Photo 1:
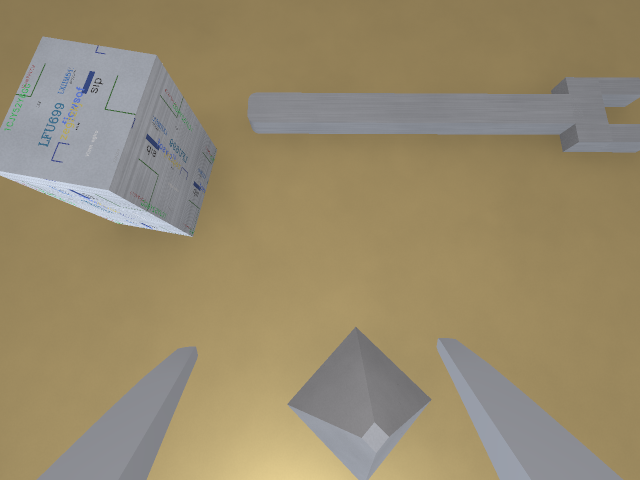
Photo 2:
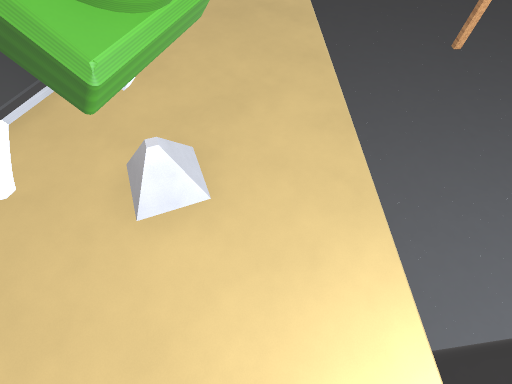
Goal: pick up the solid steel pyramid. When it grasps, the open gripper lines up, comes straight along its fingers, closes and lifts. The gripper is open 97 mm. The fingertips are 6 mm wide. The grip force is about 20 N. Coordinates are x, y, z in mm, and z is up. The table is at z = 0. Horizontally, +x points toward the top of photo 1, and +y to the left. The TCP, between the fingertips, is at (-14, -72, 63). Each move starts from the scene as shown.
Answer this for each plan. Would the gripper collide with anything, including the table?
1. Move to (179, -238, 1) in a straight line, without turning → Yes.
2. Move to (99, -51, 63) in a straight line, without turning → Yes.
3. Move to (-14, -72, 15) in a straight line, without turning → No.
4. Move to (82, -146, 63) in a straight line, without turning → No.
